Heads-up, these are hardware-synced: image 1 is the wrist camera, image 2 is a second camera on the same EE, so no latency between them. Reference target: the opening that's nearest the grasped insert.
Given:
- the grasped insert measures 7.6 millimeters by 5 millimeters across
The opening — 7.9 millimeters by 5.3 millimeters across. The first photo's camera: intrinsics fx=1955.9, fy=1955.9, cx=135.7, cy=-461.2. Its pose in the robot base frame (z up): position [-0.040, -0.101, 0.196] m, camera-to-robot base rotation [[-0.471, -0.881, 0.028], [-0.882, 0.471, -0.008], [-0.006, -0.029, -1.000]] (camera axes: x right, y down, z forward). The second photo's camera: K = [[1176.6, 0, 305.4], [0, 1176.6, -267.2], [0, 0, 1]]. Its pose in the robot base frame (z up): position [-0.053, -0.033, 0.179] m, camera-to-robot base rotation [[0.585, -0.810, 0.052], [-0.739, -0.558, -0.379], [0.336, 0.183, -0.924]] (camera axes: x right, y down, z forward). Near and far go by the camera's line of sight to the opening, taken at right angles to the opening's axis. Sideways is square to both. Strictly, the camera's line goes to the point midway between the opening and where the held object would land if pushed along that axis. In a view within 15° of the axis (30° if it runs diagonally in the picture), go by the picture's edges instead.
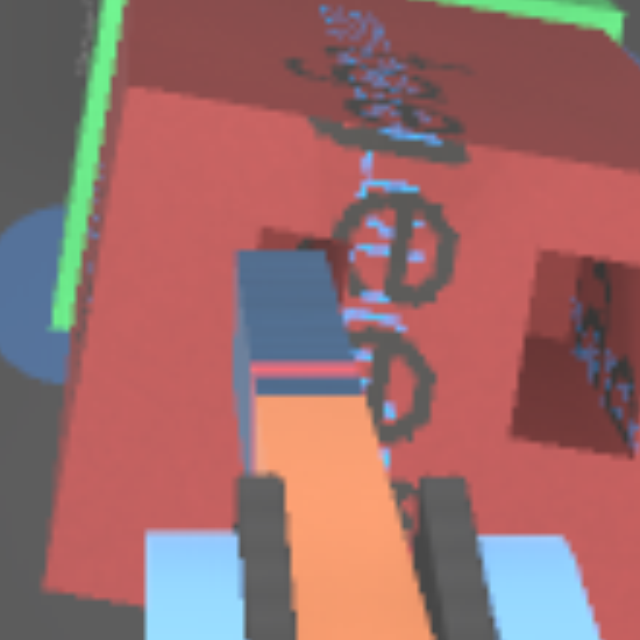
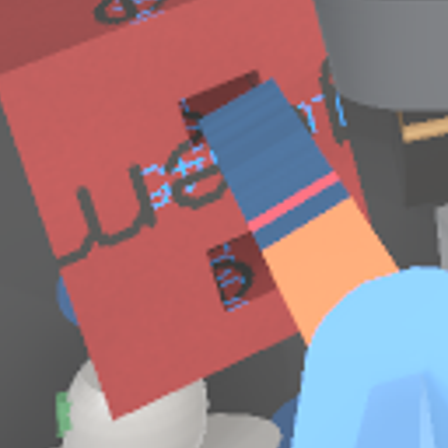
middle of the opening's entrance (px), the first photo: (296, 304)
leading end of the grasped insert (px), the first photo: (279, 320)
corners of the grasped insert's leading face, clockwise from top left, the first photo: (234, 250), (324, 251), (323, 389), (233, 388)
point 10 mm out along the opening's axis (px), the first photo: (310, 372)
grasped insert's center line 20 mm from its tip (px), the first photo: (311, 487)
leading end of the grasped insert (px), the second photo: (245, 120)
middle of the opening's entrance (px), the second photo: (225, 110)
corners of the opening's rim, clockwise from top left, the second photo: (178, 102), (257, 70), (270, 117), (193, 150)
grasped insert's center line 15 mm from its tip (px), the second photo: (300, 216)
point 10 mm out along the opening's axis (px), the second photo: (257, 165)
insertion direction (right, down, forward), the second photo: [-0.34, -0.18, 0.92]
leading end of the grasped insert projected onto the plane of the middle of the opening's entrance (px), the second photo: (229, 93)
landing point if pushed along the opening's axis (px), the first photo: (273, 286)

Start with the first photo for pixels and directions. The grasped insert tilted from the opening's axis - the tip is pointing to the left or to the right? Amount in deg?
0 degrees

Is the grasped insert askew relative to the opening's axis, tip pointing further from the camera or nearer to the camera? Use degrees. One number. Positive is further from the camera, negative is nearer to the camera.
-1

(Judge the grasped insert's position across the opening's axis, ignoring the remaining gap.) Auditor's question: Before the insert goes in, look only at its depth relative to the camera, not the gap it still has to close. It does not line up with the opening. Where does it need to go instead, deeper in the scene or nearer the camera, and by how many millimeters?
Deeper in the scene, 1.3 mm

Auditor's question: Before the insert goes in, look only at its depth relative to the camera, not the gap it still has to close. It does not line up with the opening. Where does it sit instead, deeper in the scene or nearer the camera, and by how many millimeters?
Nearer the camera, 1.3 mm

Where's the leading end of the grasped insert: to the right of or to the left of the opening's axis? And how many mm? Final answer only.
1.1 mm left

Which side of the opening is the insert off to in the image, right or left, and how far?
Left, 1.1 mm

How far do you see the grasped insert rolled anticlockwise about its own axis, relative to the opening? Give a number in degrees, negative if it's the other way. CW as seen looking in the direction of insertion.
9

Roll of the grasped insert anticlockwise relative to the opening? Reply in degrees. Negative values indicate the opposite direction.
9

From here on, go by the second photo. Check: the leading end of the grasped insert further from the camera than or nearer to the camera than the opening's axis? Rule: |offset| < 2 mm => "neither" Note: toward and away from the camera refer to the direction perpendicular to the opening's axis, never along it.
neither

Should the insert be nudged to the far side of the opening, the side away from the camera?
Yes
